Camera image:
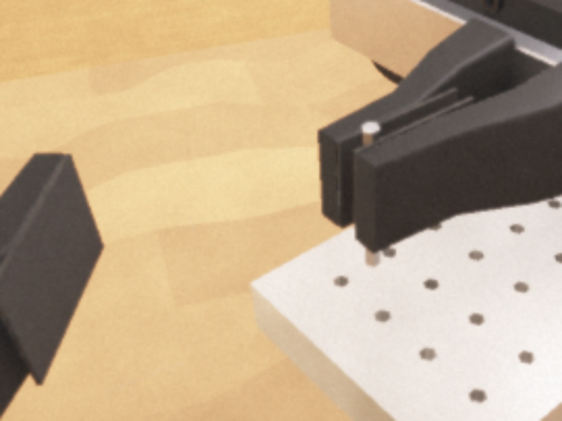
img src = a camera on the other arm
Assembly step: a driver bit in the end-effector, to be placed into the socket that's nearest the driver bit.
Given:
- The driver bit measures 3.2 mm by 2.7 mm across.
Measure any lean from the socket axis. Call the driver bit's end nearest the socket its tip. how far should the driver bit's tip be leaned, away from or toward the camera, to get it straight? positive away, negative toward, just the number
-2°
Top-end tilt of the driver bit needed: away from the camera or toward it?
The top end needs tilting 2° away from the camera.
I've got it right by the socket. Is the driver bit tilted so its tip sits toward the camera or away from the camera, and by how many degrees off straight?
Tip away from the camera, 2°
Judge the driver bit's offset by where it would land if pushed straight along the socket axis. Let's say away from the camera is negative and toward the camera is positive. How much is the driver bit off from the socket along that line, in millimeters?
-1.0 mm
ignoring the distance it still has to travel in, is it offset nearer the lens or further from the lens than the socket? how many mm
further from the lens, 1.0 mm
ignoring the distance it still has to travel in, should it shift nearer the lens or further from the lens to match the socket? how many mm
nearer the lens, 1.0 mm
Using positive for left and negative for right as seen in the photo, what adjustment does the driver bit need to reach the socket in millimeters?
-2.0 mm
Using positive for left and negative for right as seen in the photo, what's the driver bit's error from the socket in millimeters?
+2.0 mm
